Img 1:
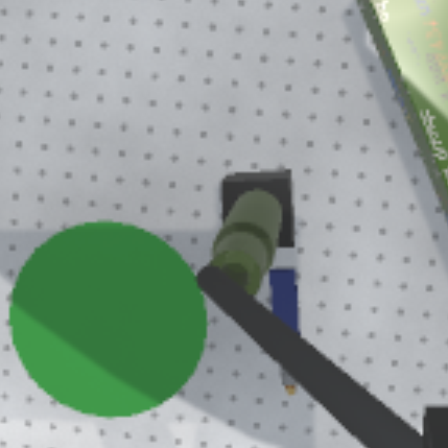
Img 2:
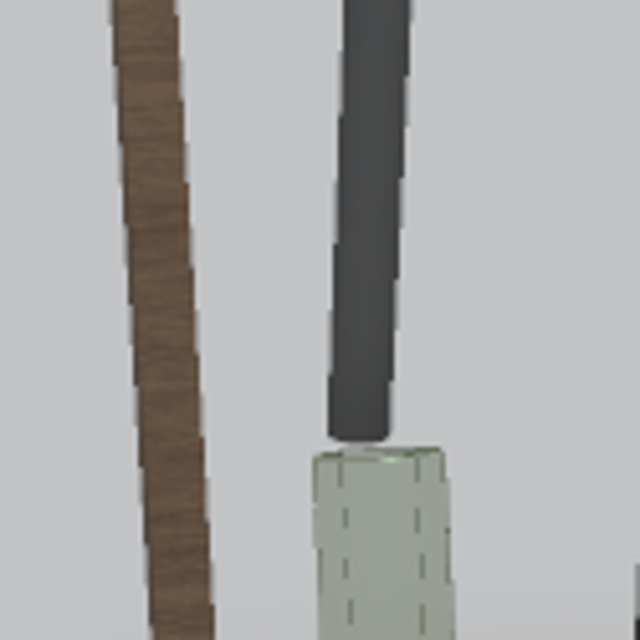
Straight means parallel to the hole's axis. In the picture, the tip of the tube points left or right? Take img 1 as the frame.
left
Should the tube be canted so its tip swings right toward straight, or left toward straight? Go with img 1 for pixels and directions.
Right
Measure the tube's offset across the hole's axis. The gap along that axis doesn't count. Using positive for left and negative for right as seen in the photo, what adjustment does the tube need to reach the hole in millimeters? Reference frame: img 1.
-5.7 mm
